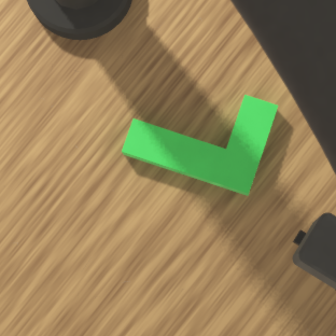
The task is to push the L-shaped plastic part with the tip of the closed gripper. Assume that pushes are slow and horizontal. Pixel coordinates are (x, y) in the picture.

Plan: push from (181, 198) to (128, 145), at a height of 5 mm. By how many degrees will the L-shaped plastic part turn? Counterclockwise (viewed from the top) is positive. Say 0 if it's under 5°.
-10
